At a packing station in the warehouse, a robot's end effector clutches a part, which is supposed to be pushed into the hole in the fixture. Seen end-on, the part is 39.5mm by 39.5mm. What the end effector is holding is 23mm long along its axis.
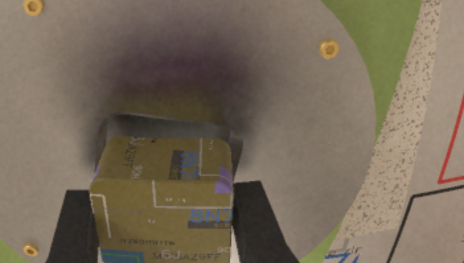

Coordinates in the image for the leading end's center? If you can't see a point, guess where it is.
[169, 187]
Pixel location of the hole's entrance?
[164, 177]
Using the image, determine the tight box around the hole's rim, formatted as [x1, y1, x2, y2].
[96, 114, 241, 227]
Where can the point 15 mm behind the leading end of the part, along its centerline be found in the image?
[165, 216]
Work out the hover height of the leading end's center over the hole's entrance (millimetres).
3 mm
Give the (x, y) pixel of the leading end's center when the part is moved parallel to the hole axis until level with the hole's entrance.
[169, 181]
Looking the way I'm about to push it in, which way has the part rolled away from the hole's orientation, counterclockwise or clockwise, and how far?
Counterclockwise, 11°.
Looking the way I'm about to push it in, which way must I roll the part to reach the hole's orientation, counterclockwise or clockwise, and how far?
Clockwise, 11°.
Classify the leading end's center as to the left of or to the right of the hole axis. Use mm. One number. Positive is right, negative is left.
+2
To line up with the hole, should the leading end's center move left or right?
left
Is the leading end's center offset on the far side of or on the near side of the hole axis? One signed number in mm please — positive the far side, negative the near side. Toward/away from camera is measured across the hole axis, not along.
+2
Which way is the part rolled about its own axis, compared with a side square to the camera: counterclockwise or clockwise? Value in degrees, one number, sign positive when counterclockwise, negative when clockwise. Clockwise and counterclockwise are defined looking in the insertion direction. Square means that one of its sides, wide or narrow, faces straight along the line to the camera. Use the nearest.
+9
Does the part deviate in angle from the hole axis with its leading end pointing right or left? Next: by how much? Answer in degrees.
right, 5 degrees
